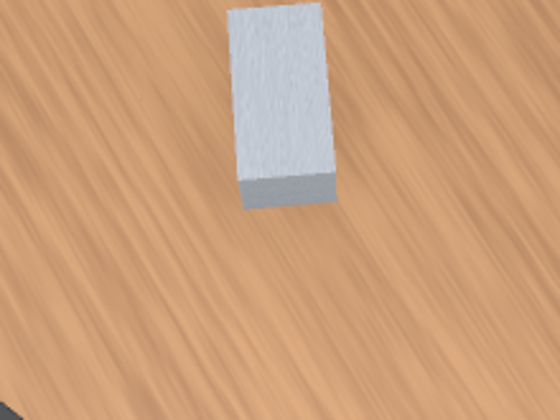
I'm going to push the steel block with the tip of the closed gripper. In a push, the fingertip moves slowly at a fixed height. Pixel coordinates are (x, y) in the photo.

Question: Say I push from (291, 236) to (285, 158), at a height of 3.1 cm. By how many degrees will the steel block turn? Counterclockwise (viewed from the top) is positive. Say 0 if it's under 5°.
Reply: 0
